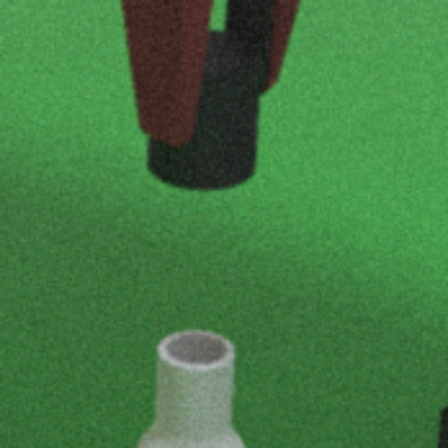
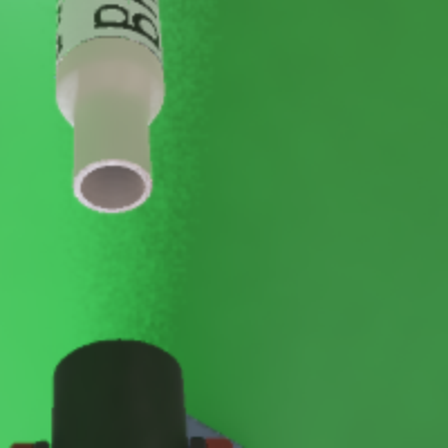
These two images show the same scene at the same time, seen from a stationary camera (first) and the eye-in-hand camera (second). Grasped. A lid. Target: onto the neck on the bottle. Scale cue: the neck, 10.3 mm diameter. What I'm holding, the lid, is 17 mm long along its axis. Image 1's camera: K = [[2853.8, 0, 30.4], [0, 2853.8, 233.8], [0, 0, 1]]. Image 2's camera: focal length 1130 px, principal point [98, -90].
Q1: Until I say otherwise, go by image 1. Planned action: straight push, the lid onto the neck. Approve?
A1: Yes. It's lined up and straight, so push it straight on.
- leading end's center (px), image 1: [201, 167]
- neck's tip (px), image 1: [196, 349]
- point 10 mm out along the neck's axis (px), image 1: [199, 283]
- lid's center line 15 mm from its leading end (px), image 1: [205, 62]
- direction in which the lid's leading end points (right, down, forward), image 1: [-0.01, 0.89, 0.46]
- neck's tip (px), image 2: [112, 187]
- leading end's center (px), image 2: [117, 375]
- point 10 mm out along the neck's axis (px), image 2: [114, 250]
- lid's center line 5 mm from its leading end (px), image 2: [118, 418]
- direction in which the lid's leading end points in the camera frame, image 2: [-0.01, -0.58, 0.82]
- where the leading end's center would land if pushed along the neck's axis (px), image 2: [112, 185]
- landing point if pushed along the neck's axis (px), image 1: [193, 348]
